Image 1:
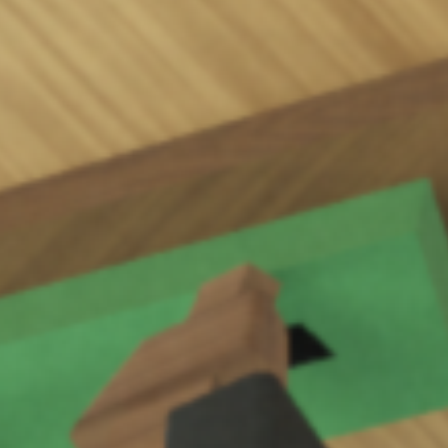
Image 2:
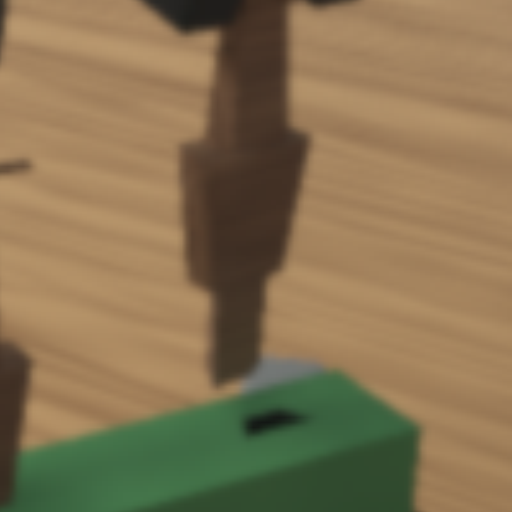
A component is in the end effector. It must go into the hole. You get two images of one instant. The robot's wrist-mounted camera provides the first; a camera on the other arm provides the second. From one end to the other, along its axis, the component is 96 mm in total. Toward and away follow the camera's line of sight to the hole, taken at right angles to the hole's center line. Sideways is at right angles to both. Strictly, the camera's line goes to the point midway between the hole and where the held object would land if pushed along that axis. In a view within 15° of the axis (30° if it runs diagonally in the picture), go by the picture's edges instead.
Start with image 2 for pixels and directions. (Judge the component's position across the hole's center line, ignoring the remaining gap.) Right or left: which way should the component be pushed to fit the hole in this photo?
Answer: It should be pushed to the right.
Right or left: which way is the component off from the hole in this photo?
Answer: It's off to the left.
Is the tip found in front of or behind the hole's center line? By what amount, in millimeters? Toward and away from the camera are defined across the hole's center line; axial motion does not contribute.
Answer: Behind, 6.1 mm
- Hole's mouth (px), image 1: (280, 349)
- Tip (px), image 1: (236, 281)
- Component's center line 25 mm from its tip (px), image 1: (194, 385)
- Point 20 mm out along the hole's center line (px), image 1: (247, 432)
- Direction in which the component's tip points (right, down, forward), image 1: [0.16, -0.30, 0.94]
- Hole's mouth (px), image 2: (270, 420)
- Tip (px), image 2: (227, 379)
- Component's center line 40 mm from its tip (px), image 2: (250, 85)
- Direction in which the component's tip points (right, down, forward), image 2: [-0.05, 0.92, 0.38]
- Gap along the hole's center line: 2.3 mm
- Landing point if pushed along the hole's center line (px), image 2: (226, 394)
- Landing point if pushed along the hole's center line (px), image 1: (240, 273)
